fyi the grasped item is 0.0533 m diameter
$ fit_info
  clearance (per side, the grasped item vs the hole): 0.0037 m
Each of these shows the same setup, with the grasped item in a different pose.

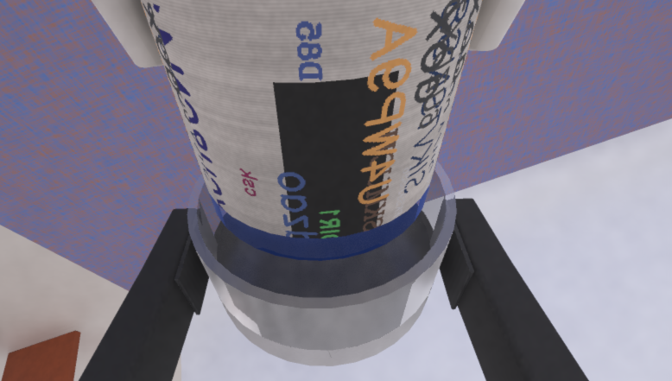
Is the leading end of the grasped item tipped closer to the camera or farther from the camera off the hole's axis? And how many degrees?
0 degrees
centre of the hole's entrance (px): [319, 188]
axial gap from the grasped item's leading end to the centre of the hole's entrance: 1 mm

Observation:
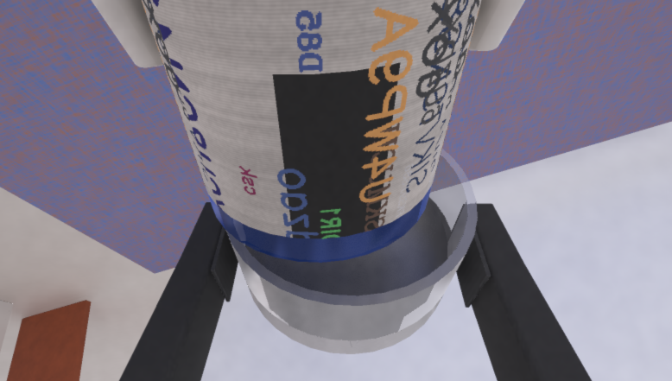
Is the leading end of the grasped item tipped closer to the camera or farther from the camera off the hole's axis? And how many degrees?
closer, 5 degrees
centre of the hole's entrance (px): [346, 189]
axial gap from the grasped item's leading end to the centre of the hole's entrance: 4 mm

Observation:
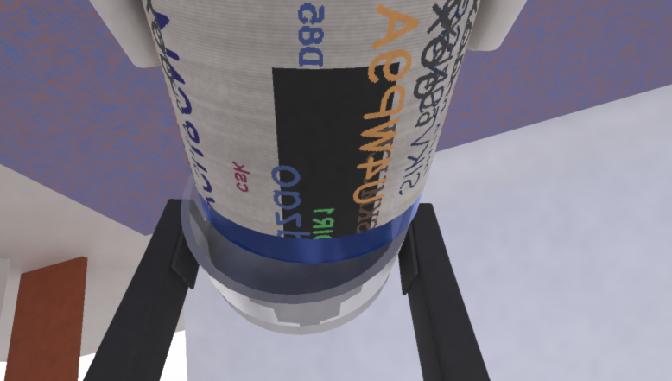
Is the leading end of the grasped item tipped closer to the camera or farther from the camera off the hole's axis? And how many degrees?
closer, 13 degrees
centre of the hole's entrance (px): [295, 191]
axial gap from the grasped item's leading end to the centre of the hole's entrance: 11 mm

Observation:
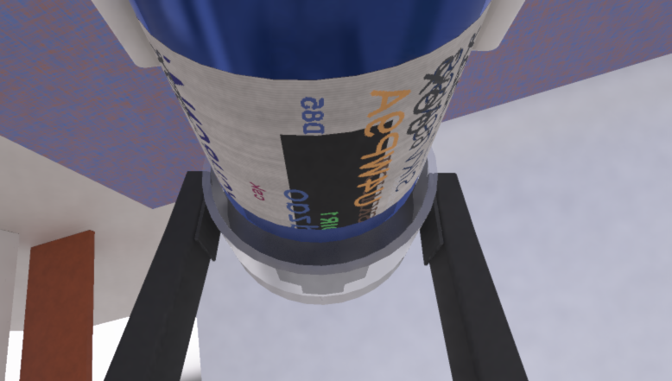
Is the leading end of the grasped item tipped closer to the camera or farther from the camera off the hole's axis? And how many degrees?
0 degrees
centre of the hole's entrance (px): [318, 162]
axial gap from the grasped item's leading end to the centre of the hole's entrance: 3 mm

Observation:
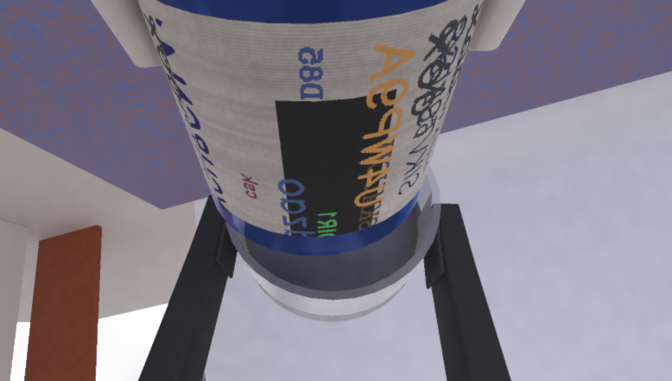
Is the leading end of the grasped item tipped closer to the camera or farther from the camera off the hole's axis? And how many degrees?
closer, 10 degrees
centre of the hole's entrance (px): [330, 192]
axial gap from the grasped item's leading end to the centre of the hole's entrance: 15 mm

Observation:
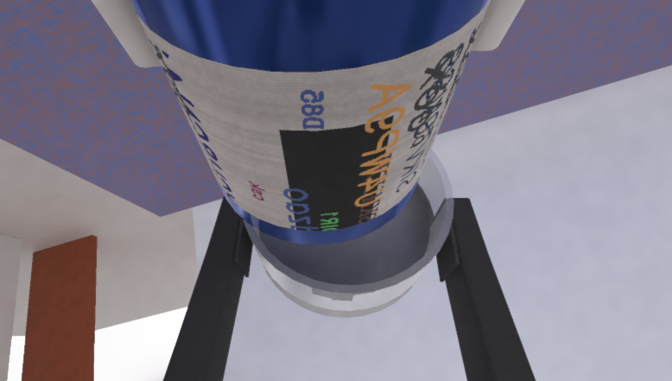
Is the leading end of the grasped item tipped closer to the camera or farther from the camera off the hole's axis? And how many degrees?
closer, 1 degree
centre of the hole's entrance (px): [345, 189]
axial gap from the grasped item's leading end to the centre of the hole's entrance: 16 mm

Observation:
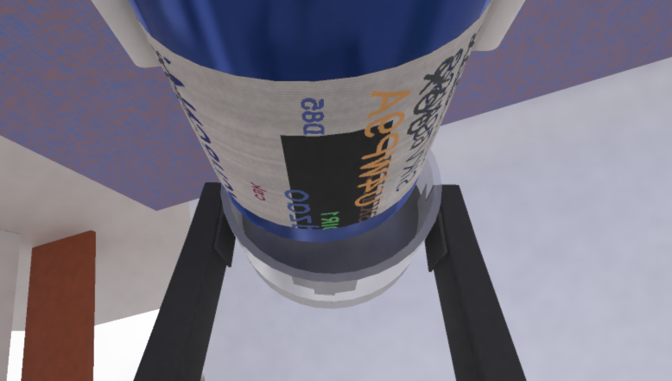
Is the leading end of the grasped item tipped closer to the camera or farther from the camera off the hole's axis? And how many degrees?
0 degrees
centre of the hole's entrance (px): [329, 175]
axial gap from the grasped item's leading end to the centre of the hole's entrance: 11 mm

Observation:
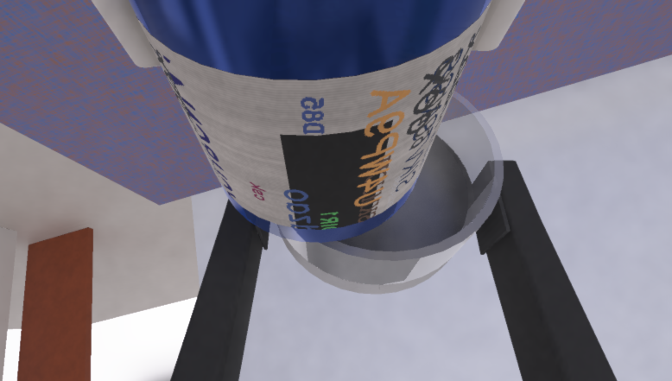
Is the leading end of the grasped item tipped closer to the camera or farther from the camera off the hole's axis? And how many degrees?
0 degrees
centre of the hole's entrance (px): [379, 148]
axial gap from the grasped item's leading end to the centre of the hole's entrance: 1 mm
